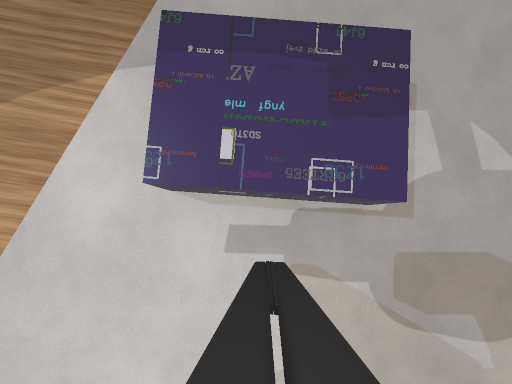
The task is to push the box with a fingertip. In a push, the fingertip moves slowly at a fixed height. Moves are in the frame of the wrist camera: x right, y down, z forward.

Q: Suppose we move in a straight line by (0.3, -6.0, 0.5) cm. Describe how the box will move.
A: It slides along with almost no turn.

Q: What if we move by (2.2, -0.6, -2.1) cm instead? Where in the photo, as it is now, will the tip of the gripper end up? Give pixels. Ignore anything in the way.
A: (337, 265)

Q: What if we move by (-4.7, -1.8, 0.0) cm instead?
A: (156, 221)

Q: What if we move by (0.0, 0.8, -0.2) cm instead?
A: (269, 285)

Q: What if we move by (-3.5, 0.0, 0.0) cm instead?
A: (185, 265)

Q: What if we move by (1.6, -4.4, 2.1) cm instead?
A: (300, 164)
